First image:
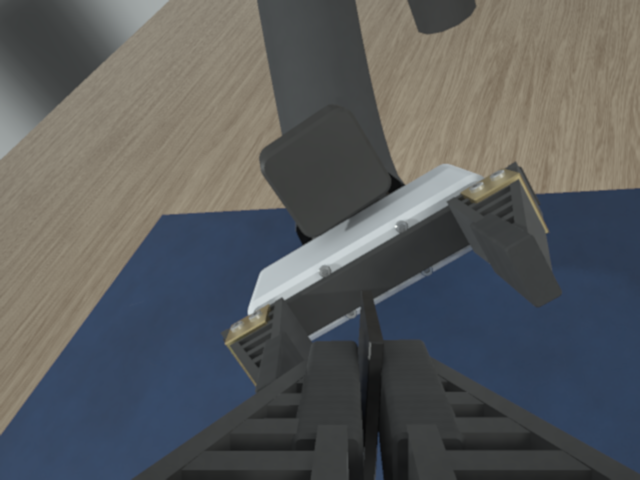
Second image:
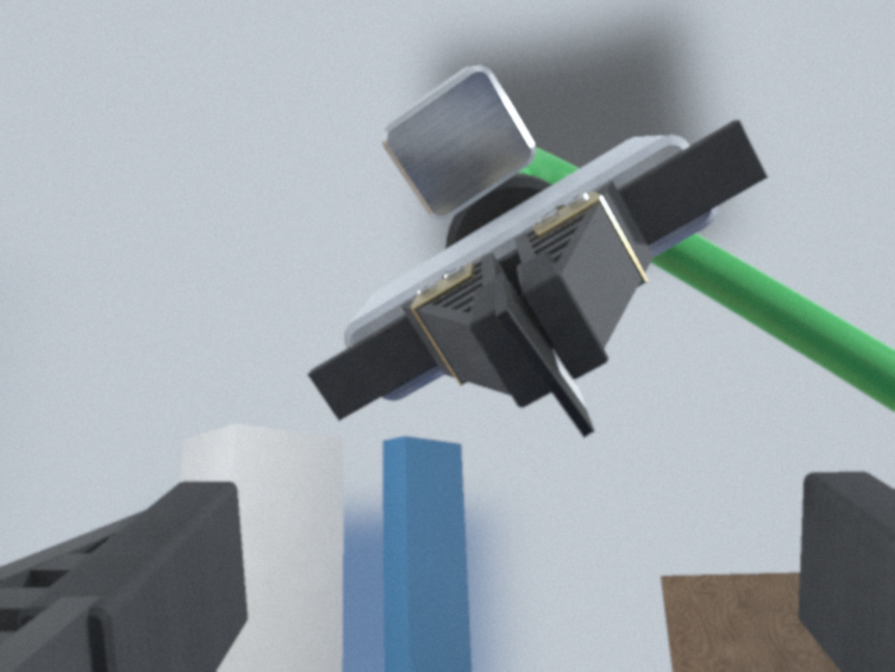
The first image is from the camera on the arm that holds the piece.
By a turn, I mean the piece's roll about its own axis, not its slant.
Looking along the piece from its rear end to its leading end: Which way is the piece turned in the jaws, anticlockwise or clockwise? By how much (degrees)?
4° clockwise
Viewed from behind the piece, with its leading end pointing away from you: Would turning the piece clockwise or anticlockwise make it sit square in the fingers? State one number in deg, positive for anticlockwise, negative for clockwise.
4
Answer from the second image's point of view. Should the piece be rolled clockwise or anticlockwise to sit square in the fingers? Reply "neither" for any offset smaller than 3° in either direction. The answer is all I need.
clockwise
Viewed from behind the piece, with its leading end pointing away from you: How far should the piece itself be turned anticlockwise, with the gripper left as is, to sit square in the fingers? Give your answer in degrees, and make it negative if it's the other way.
4
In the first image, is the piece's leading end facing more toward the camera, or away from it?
away
